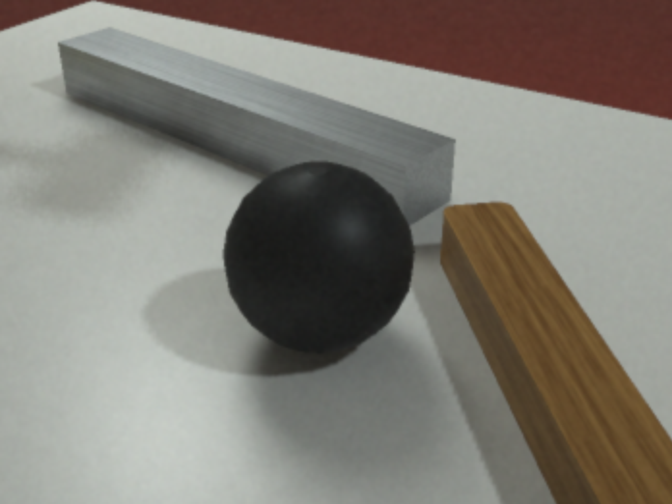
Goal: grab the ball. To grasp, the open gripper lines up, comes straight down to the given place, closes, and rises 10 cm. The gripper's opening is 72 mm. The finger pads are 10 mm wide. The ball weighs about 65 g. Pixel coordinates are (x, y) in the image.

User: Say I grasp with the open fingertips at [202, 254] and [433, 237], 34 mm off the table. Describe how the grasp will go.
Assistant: It's held firmly, and lifts cleanly.
